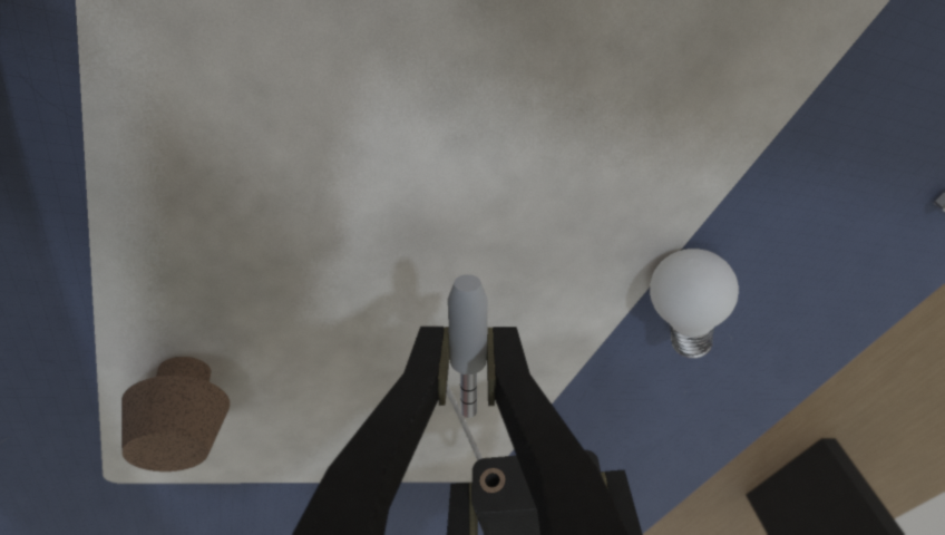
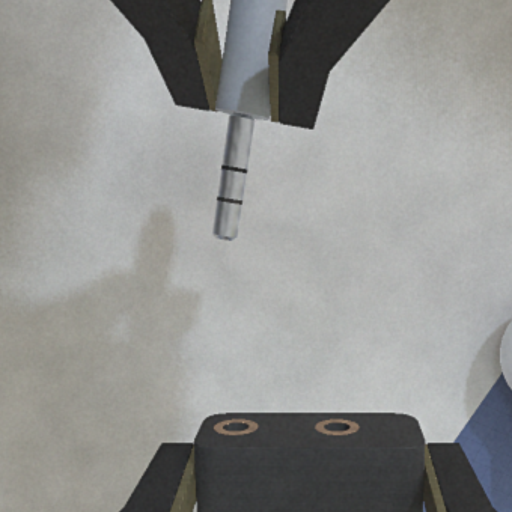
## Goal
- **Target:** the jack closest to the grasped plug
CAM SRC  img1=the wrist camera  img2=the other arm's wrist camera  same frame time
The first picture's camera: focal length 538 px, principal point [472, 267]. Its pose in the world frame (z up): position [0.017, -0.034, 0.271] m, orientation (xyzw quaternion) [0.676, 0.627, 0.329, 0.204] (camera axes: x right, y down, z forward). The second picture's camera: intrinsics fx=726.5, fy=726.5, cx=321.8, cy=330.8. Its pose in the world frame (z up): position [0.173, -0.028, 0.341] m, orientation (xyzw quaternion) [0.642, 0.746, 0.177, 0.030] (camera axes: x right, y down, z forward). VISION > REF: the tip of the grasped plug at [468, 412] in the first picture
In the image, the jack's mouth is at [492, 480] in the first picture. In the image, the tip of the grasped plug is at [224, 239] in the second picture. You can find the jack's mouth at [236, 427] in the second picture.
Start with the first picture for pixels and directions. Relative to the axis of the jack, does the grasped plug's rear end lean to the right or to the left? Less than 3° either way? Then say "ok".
right
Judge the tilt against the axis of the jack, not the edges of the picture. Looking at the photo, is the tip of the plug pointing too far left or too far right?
It's pointing too far left.
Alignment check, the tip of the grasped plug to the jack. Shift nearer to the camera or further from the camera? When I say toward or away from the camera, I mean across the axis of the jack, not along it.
nearer
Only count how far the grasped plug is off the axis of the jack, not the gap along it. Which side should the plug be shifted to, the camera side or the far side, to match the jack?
The camera side, 4 mm.
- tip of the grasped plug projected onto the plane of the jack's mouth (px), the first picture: [487, 472]
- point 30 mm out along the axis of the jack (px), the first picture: [481, 444]
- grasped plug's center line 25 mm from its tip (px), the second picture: [239, 135]
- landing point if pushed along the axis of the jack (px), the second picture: [229, 421]
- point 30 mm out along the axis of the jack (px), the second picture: [232, 311]
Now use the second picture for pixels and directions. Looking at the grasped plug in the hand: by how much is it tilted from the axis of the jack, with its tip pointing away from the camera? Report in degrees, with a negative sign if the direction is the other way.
-2
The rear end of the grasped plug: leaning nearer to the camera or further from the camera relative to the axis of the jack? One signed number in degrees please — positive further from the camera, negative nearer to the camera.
+2
